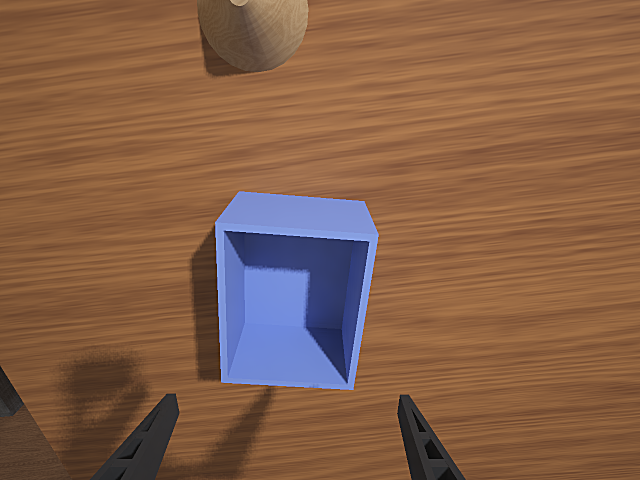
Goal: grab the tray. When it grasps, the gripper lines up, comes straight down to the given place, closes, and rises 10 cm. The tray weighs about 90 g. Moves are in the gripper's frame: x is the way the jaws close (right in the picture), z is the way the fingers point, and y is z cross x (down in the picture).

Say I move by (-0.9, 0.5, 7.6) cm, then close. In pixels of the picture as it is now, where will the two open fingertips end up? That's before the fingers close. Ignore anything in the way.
(209, 304) and (354, 305)

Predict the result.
A finger hits the tray on the way in.
